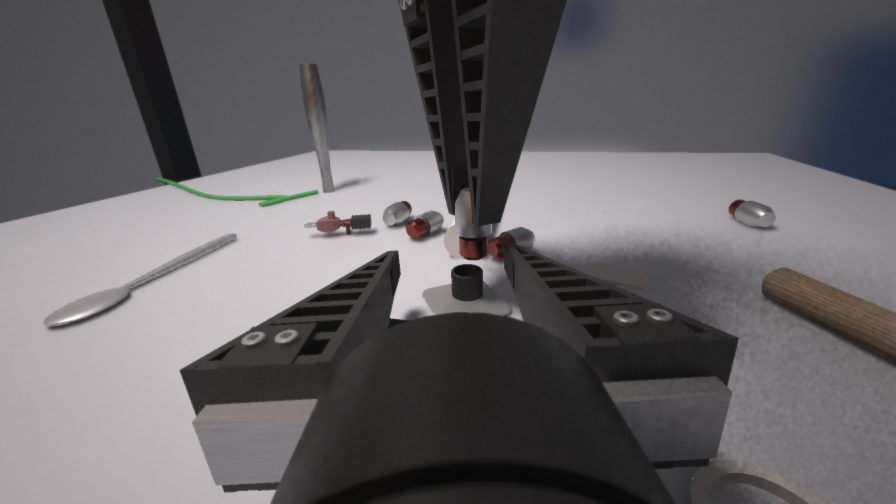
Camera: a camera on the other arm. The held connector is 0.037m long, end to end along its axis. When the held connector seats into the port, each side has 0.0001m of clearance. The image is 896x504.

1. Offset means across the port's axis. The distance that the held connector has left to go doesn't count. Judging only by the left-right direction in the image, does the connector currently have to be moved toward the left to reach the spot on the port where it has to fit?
Yes

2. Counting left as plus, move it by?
4 mm

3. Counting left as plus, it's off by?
-4 mm

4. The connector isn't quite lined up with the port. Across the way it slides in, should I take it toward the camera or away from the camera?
away
